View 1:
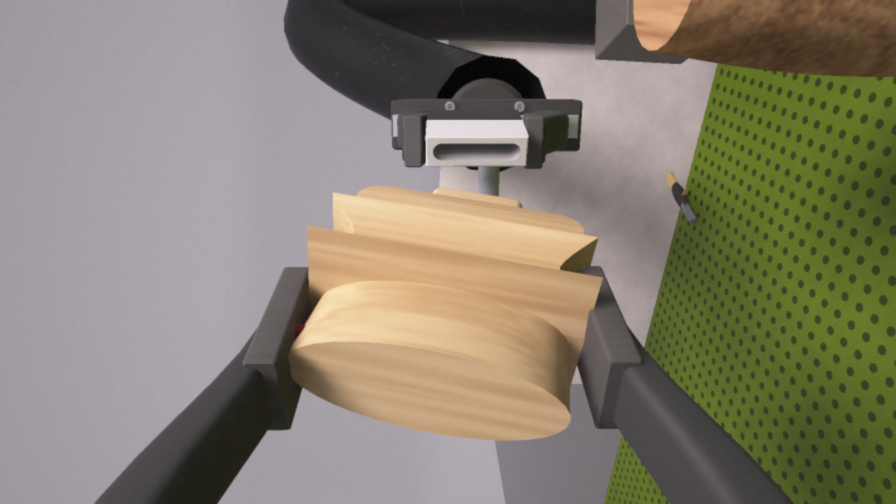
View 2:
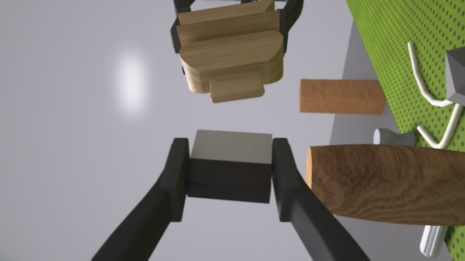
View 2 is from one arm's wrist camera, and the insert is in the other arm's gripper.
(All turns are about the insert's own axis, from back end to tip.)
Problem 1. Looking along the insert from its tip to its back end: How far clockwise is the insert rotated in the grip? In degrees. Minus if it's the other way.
-5.6
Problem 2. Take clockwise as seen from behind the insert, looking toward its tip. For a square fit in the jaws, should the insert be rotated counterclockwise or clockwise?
counterclockwise
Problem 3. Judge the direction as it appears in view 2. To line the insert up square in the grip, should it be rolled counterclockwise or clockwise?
clockwise
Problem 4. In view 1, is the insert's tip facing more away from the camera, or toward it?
away
